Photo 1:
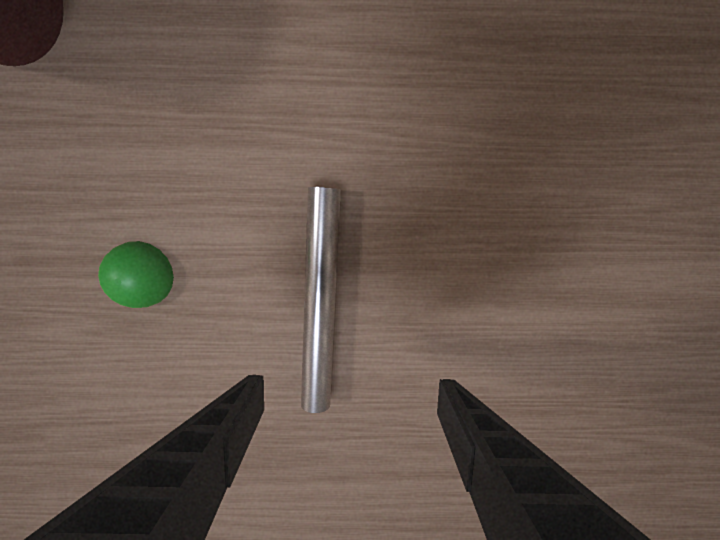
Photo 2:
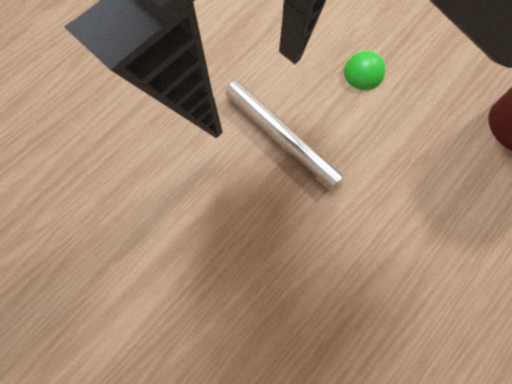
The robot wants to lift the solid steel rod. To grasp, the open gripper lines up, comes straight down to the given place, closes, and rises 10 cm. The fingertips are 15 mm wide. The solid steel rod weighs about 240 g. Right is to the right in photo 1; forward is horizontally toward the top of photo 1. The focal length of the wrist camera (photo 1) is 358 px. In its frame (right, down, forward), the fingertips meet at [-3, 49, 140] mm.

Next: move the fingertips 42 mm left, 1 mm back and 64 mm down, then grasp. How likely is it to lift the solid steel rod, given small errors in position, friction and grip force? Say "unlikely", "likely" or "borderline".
unlikely
